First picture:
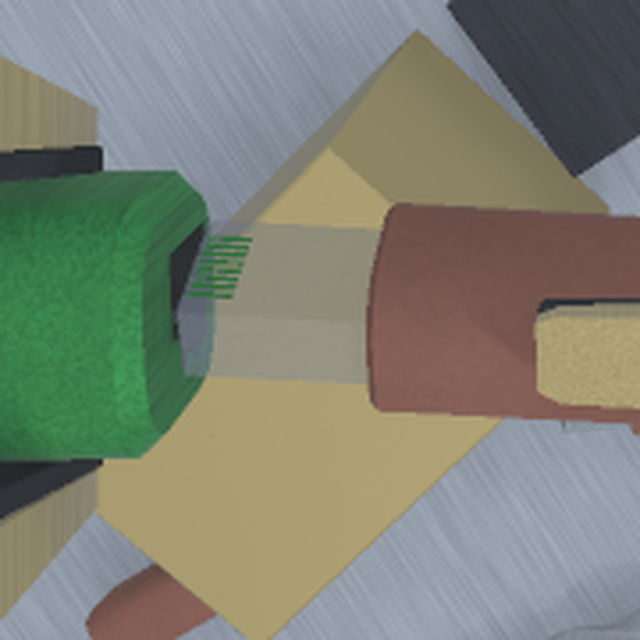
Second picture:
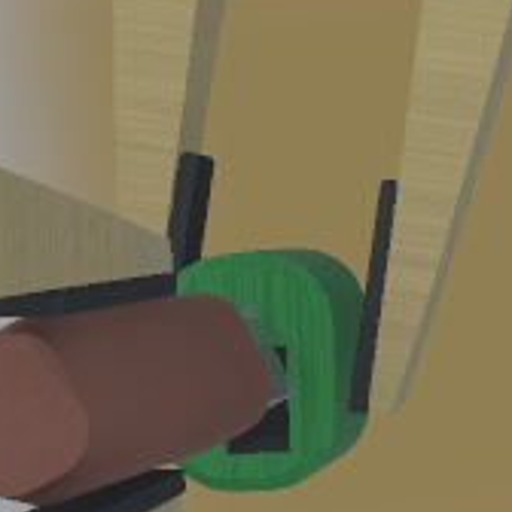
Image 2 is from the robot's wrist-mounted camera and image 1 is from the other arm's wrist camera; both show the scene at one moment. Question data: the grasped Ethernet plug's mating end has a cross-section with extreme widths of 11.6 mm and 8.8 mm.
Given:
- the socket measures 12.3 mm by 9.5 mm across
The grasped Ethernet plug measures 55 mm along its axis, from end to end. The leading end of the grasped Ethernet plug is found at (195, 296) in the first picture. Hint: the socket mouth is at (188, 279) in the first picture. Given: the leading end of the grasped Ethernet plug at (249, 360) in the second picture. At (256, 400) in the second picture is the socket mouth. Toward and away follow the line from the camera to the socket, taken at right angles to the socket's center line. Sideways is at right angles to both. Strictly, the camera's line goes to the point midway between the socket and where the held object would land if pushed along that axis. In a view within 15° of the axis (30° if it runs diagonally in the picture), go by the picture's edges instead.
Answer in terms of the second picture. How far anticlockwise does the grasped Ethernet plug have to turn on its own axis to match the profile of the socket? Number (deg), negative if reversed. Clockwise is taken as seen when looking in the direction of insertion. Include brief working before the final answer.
Across its tip, its midline runs from (226, 316) to (272, 405)
Matched to the socket, that would run from (247, 310) to (251, 411)
So it's rolled about 26° anticlockwise
Answer: -26

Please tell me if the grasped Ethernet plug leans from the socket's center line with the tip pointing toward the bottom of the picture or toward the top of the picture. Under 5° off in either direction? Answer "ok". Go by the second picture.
ok

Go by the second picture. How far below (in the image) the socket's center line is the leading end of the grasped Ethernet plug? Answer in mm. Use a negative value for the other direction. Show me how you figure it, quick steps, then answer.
Tip at (249, 360), socket at (256, 400)
Gap along the axis ≈ 1.6 mm
Pushed straight in, it lands at (253, 359)
Its miss has a component of 39.0 px toward the top of the picture
Scale that way ≈ 8.64 px/mm
Offset = 39.0 / 8.64 = 4.5 mm
Answer: -4.5

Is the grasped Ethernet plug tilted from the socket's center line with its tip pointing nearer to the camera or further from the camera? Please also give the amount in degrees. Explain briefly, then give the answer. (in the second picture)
Tip at (249, 360)
50 mm back along its center line: (38, 409)
If it were straight, that would be at (76, 418)
The difference has a component of 33.0 px further from the camera
At about 11.63 px/mm, that's 33.0 / 11.63 = 2.8 mm
Its rear end leans asin(2.8 / 50) = 3° that way, so its tip points nearer to the camera
Answer: 3° nearer

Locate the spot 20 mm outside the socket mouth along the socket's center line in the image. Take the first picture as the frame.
(430, 276)

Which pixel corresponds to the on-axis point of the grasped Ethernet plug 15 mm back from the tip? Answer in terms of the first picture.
(381, 306)

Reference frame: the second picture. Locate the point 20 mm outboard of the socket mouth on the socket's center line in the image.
(200, 423)

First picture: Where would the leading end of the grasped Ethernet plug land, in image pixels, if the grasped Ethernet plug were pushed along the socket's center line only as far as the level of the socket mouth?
(175, 296)

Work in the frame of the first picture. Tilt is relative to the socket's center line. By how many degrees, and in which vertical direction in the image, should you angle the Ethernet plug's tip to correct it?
4° down

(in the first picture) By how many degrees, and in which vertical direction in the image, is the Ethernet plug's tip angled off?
4° up
